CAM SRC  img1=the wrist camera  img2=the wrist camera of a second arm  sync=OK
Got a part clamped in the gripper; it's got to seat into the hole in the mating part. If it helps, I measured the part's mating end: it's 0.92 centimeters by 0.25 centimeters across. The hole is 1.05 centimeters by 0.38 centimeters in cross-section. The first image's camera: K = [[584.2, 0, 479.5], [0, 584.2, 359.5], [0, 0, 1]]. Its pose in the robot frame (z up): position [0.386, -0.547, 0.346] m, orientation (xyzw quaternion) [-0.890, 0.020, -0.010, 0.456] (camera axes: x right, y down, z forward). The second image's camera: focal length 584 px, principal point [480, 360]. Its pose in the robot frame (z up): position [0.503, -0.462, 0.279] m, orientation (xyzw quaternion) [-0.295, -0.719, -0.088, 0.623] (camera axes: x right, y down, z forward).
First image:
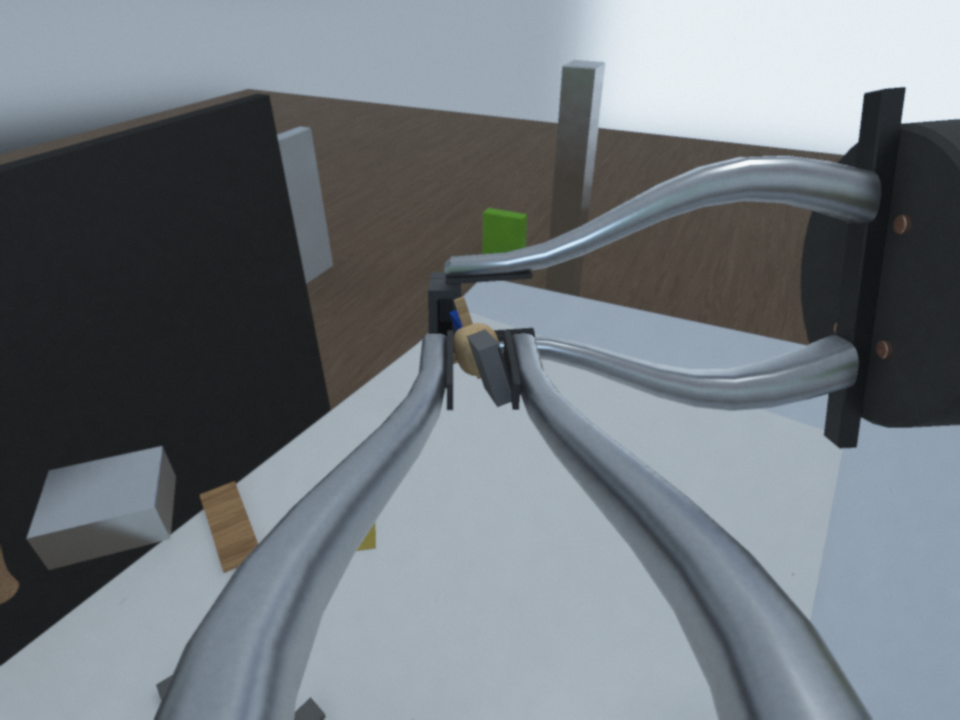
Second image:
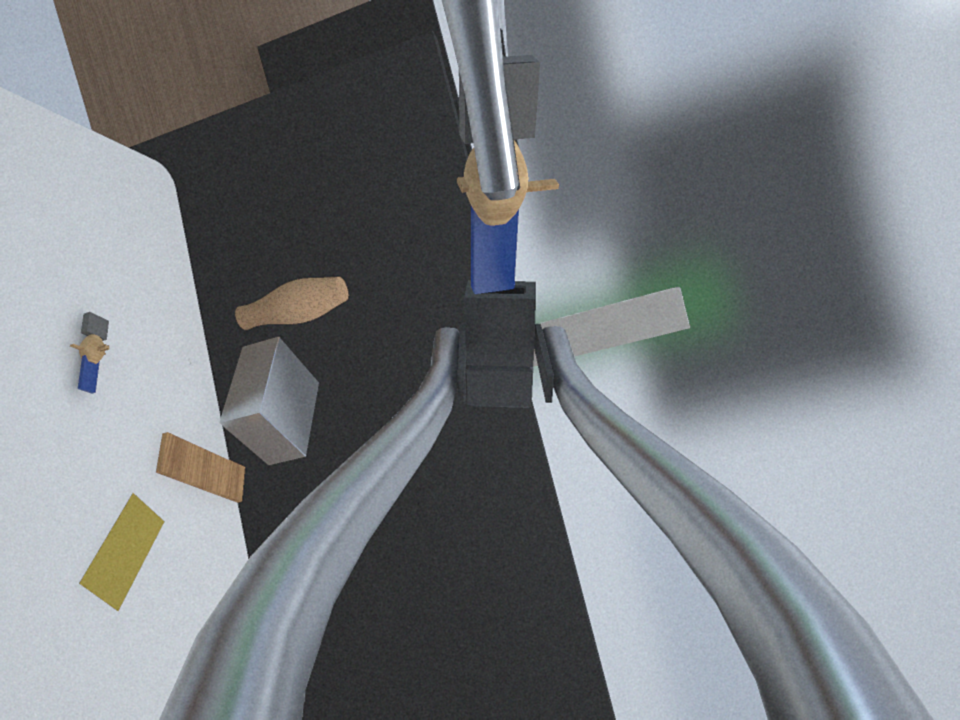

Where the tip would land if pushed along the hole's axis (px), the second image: [492, 296]
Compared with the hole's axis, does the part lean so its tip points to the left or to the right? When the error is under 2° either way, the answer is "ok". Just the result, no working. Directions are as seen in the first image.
Left
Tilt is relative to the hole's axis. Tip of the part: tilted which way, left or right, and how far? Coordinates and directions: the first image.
10° to the left
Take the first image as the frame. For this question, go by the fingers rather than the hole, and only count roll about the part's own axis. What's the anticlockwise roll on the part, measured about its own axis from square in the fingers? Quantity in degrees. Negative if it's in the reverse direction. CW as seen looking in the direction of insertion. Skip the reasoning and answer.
18
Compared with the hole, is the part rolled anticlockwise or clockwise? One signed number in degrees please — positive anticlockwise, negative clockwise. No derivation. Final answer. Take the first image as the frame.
18
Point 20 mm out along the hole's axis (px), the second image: [501, 201]
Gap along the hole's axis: 2.0 mm
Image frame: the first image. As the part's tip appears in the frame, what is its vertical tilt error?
Tip tilted down
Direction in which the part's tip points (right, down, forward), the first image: [-0.21, -0.27, 0.94]
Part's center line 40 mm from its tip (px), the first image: [491, 367]
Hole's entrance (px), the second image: [500, 289]
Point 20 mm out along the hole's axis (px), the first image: [443, 338]
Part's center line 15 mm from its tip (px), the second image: [494, 227]
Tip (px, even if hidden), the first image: [458, 326]
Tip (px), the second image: [492, 288]
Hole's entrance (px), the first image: [444, 318]
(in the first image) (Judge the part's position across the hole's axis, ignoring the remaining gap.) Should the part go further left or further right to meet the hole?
left
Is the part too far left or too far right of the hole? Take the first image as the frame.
right
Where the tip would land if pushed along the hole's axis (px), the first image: [458, 324]
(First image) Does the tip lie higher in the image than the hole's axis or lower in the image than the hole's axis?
Lower
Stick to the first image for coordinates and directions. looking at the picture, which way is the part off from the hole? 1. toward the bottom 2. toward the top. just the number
1
